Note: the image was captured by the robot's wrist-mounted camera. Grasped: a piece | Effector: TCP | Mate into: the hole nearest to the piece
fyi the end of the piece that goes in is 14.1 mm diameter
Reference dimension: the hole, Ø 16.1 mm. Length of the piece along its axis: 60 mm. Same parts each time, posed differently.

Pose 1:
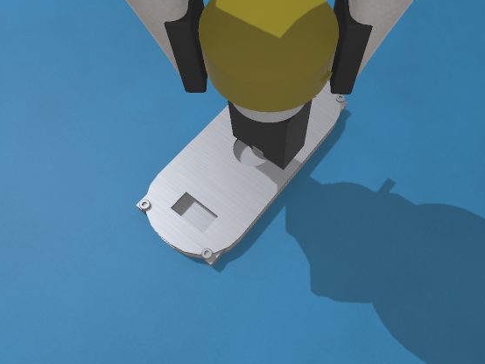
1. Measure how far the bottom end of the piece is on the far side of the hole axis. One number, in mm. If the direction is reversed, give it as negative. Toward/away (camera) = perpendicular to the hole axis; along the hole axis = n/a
-4.4
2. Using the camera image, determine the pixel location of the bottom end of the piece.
(268, 147)
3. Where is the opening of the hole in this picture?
(252, 149)
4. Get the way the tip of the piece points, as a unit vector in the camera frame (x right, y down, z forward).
[-0.03, 0.36, 0.93]

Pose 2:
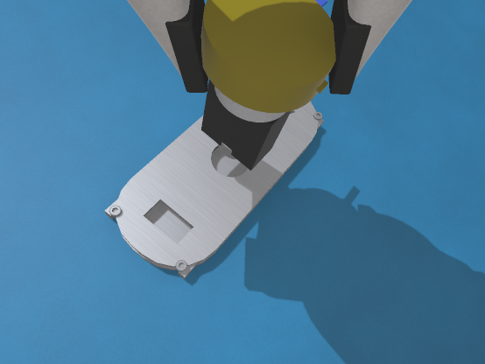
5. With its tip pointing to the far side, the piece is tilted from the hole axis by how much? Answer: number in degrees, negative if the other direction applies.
0
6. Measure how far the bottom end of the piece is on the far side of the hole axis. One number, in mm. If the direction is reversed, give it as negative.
0.0
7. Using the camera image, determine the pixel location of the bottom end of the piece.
(234, 146)
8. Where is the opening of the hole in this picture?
(230, 159)
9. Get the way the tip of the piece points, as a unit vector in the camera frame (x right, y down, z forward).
[-0.27, 0.35, 0.90]

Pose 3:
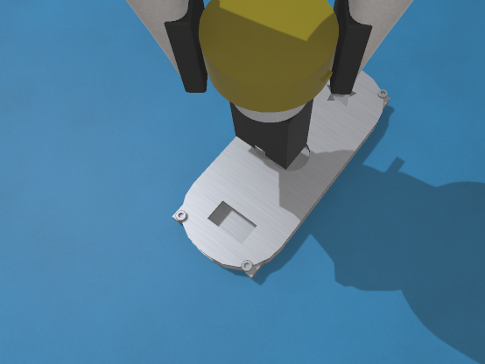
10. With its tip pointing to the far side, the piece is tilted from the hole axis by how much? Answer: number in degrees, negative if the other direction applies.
0
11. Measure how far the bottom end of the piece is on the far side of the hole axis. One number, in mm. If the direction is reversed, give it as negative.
+0.9
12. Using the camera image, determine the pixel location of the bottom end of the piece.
(271, 147)
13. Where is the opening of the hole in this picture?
(290, 152)
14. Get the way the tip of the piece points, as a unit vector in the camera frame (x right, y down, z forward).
[-0.01, 0.35, 0.94]

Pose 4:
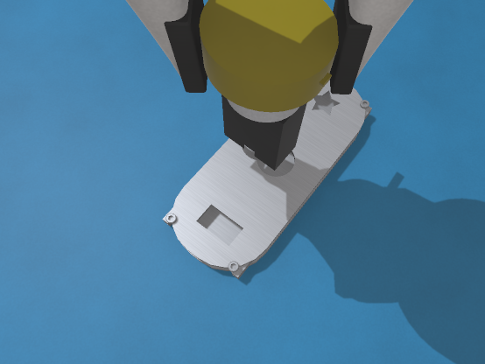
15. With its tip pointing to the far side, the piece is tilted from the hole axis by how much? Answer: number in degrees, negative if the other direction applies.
0
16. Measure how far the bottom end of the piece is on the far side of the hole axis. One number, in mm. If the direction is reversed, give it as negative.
-0.6
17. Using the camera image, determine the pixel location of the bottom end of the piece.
(259, 148)
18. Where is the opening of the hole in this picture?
(275, 159)
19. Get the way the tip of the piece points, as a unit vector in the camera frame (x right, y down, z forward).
[-0.09, 0.36, 0.93]

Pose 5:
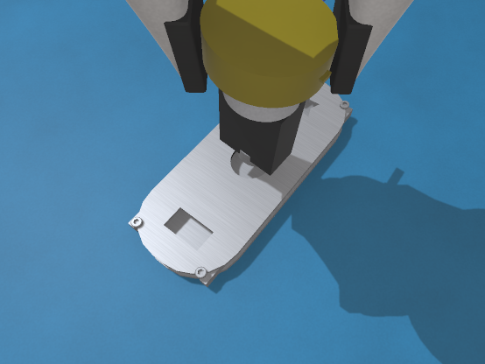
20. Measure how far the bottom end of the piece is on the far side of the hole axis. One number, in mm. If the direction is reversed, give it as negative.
+0.4
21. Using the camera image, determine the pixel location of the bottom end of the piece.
(254, 154)
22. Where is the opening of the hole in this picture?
(250, 160)
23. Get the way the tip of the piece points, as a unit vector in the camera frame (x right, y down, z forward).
[-0.12, 0.42, 0.90]

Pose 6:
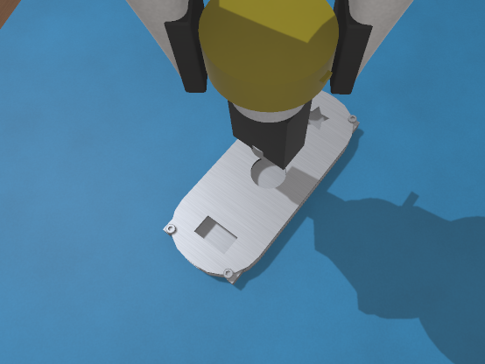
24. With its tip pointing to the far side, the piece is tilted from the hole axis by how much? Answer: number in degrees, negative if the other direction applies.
0
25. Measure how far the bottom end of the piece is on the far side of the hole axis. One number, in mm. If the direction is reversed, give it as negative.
0.0
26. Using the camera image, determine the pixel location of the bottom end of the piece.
(268, 147)
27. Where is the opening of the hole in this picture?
(268, 172)
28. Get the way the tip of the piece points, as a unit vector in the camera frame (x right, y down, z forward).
[-0.03, 0.36, 0.93]

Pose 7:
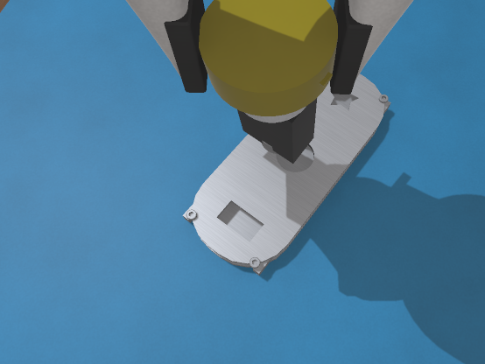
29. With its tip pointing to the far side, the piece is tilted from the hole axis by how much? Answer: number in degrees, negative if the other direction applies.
+4
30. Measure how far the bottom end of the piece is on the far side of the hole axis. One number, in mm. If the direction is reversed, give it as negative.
+1.0
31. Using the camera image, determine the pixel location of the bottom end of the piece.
(278, 140)
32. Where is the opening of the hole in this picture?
(295, 154)
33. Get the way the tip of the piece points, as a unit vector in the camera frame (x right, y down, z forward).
[0.05, 0.29, 0.96]
